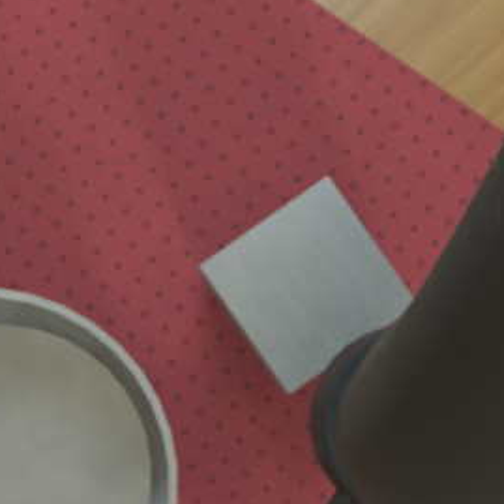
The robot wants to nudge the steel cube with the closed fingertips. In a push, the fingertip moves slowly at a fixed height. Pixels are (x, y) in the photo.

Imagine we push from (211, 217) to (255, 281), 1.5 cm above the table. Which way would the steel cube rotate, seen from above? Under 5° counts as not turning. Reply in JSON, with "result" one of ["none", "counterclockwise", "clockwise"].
{"result": "counterclockwise"}
